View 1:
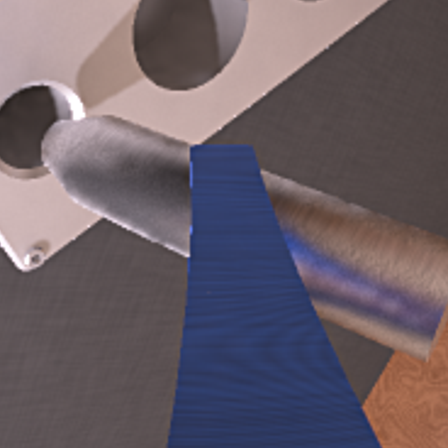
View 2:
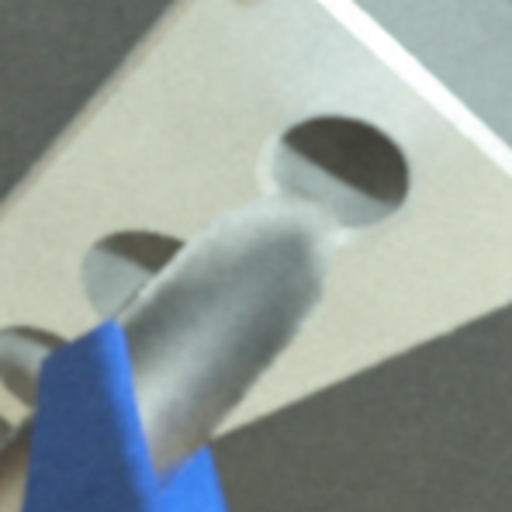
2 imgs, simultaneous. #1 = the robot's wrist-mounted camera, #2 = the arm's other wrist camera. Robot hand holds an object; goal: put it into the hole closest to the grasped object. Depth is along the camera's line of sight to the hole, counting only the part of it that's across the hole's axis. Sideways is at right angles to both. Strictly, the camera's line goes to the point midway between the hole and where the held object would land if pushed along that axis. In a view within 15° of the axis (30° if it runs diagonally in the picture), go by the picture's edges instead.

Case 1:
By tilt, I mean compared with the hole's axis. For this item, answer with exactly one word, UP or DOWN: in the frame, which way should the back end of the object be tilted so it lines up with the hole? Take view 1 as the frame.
DOWN

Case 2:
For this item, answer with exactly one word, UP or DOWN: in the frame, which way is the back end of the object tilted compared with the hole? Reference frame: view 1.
UP

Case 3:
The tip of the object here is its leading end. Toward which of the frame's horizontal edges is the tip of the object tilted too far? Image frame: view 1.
Toward the bottom edge

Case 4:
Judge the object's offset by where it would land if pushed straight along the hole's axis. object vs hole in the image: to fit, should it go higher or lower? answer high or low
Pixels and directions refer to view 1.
low

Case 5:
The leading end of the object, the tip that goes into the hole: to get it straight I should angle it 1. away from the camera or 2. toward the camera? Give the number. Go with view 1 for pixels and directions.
1

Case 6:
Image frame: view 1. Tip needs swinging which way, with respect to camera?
Away from the camera.

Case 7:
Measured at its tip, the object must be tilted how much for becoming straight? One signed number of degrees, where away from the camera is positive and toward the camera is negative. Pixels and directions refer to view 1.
+12°

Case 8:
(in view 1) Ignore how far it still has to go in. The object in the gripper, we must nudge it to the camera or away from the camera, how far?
To the camera, 1.3 mm.

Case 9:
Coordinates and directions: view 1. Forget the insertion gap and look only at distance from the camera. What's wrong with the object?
Too far from the camera.
